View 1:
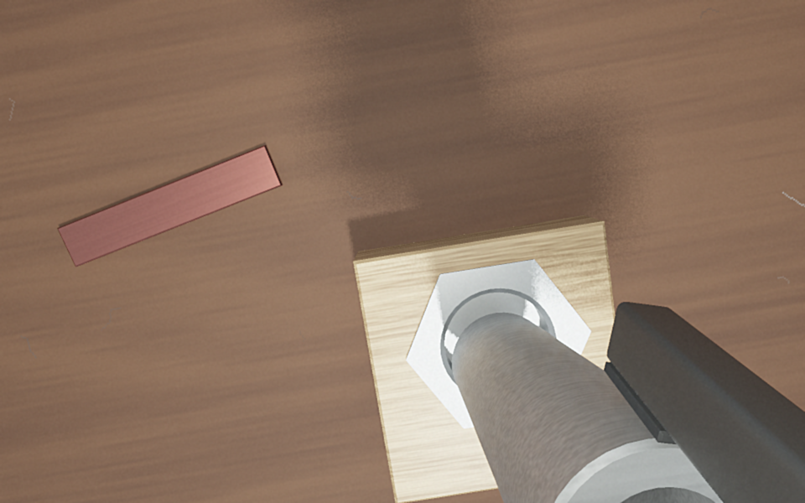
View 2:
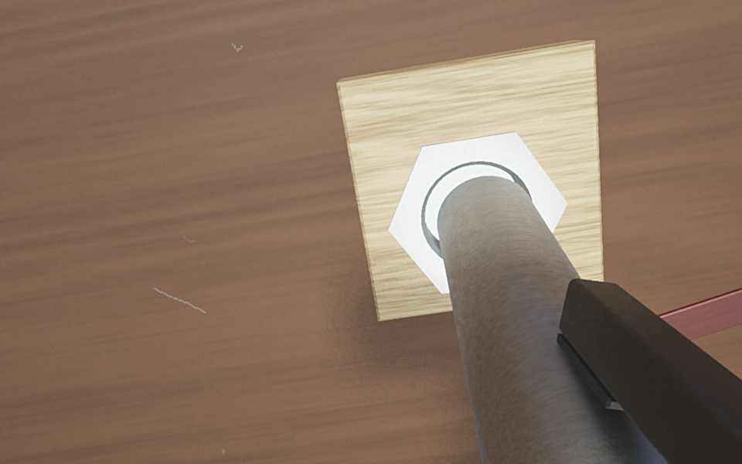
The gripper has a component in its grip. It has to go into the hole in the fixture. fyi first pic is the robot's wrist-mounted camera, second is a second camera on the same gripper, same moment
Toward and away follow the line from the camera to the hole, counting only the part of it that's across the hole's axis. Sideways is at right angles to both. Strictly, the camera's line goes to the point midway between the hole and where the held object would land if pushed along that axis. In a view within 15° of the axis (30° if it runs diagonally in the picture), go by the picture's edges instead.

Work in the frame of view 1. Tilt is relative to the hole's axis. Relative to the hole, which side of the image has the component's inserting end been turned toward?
Left
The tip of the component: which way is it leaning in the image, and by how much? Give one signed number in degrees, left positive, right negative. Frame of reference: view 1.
3°
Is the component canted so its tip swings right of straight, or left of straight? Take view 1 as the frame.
Left
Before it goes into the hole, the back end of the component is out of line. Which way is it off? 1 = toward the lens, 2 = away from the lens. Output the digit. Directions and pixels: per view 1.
1
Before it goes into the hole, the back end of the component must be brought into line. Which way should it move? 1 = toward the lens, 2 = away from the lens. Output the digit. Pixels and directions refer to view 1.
2
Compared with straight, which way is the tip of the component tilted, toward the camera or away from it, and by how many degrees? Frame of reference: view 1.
Away from the camera, 5°
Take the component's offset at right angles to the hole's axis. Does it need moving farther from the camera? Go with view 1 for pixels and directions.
No.
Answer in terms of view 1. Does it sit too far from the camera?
Yes.
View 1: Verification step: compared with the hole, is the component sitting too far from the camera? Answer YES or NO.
YES
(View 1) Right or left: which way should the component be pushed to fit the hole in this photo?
It should be pushed to the right.
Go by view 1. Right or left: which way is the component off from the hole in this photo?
It's off to the left.
